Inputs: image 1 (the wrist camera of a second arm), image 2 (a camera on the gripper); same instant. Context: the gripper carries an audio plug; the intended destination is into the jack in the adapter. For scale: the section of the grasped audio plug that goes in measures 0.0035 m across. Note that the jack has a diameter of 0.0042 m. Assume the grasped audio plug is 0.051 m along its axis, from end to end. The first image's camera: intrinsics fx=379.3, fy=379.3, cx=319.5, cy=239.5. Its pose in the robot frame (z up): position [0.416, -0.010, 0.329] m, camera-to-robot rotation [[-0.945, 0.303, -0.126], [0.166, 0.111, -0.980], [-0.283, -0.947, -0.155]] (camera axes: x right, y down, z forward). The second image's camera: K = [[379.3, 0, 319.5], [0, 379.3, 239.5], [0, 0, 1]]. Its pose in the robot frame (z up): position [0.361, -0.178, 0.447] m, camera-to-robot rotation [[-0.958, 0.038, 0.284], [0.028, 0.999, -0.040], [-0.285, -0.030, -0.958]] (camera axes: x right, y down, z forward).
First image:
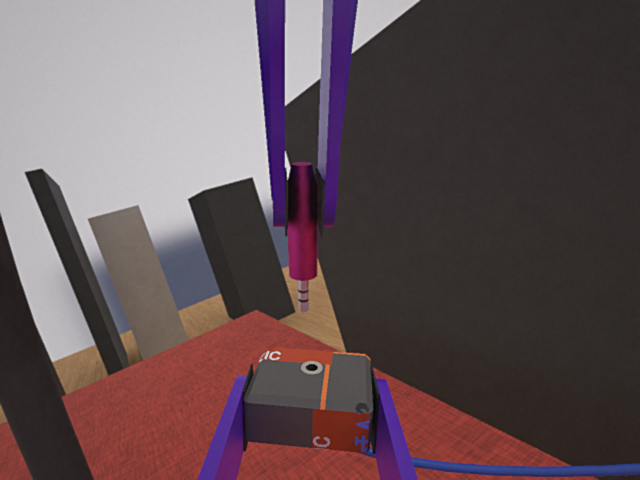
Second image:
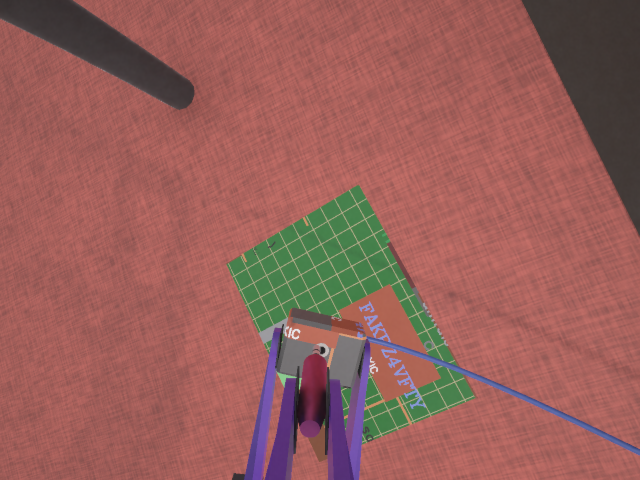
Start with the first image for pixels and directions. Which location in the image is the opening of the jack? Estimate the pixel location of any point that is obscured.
(311, 367)
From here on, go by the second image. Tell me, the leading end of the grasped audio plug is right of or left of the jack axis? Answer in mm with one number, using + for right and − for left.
-2.2
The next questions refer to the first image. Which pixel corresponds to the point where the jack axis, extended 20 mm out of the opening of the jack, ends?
(313, 314)
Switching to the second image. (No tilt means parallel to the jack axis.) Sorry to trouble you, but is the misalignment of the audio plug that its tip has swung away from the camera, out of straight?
No
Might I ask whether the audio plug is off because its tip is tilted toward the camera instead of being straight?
Yes
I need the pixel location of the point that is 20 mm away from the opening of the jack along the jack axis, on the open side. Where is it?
(321, 369)
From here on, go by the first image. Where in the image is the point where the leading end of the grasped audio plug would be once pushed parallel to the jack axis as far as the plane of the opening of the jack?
(303, 353)
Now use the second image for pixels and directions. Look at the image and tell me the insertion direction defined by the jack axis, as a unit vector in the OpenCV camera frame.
[0.00, -0.13, 0.99]
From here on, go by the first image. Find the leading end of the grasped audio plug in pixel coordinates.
(303, 310)
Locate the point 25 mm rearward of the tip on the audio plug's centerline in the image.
(302, 243)
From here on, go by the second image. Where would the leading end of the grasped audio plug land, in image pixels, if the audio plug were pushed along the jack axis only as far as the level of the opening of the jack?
(316, 333)
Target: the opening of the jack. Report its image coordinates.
(321, 350)
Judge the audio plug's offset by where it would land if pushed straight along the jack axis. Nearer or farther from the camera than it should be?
nearer
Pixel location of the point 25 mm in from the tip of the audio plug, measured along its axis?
(313, 380)
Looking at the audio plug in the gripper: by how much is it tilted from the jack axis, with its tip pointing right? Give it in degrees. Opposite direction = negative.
2
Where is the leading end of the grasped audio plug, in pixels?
(316, 347)
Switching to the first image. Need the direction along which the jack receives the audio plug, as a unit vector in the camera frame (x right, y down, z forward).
[-0.03, 0.96, 0.28]
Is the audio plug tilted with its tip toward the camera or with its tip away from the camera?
It's tilted 5° with its tip away from the camera.
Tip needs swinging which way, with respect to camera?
Toward the camera.
